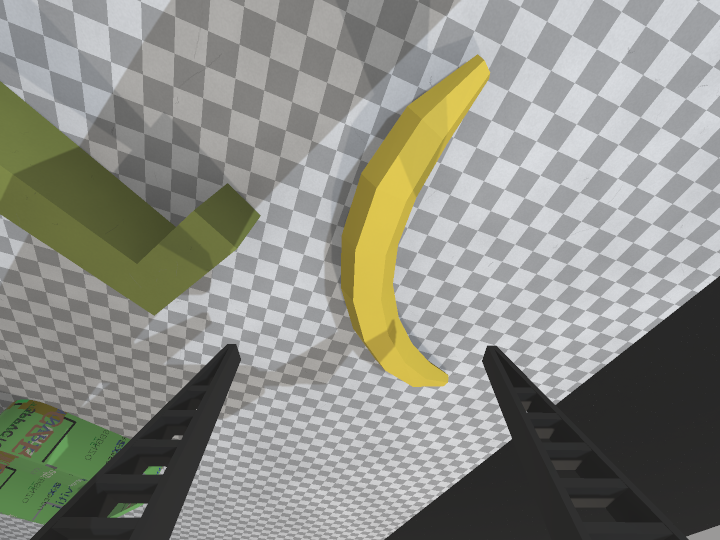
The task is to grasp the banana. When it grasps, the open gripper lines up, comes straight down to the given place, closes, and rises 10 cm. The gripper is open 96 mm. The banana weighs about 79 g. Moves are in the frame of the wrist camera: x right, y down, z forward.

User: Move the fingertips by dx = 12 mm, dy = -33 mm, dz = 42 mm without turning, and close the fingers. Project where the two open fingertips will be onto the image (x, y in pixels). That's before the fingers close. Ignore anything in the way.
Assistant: (293, 268) and (474, 269)

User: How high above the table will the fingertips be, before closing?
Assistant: 9 mm

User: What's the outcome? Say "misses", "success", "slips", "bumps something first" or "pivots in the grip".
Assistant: success

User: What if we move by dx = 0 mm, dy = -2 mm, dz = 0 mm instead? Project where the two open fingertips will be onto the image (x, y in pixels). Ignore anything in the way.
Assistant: (238, 347) and (484, 348)

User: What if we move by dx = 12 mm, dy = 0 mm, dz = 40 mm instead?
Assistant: (292, 330) and (475, 332)

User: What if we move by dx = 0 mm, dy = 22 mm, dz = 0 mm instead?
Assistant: (238, 409) and (484, 410)

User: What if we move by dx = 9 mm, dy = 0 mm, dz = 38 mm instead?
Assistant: (286, 331) and (471, 332)

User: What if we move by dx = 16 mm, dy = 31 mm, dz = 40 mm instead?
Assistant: (300, 389) and (483, 390)

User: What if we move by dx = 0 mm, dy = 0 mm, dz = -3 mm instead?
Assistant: (235, 353) and (487, 355)
